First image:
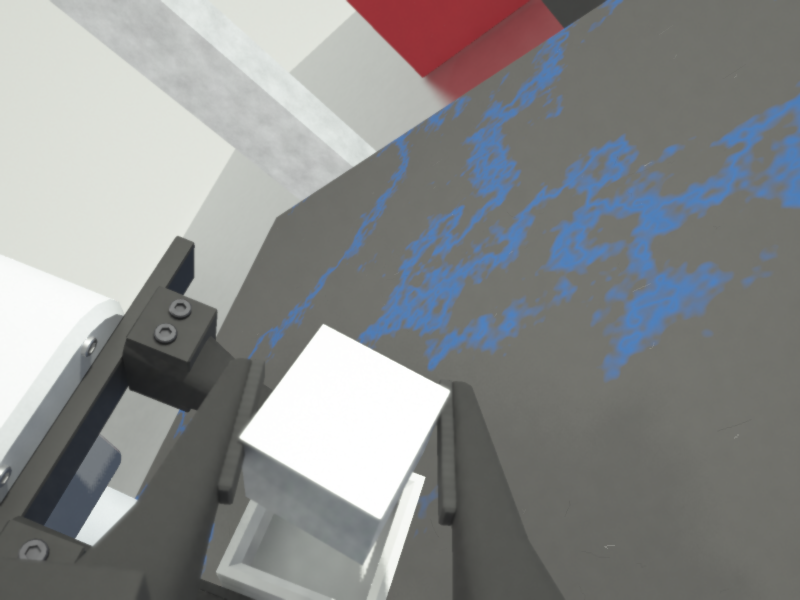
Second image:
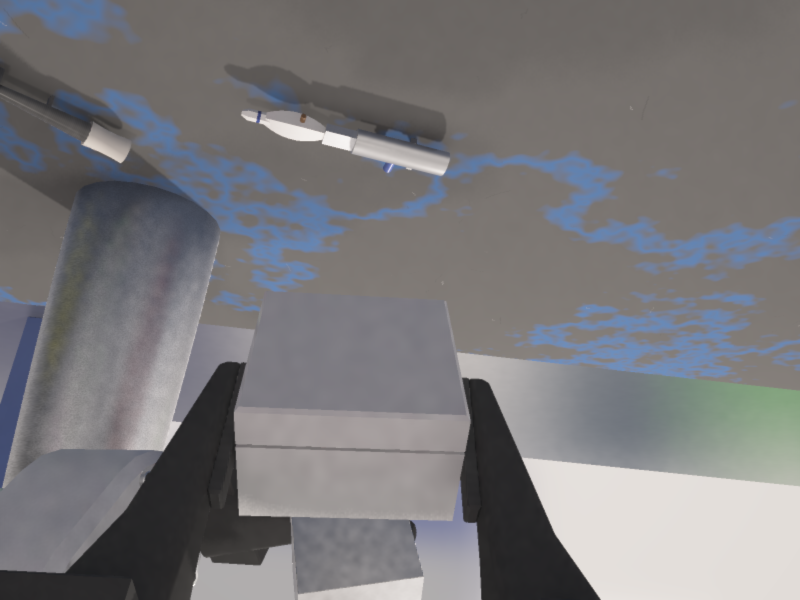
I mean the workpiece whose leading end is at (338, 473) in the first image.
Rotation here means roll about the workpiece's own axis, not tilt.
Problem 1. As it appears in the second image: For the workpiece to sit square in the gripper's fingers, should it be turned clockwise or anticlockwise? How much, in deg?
24.0 deg clockwise

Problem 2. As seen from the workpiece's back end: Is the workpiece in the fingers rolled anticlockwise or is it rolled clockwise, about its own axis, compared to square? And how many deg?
24.0 deg clockwise

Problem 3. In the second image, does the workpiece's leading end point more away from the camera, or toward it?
toward

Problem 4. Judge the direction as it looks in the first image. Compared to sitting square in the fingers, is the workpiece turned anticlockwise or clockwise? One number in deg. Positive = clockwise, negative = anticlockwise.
+24.0

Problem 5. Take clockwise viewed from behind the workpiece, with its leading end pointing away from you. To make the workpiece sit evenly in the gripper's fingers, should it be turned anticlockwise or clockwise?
anticlockwise
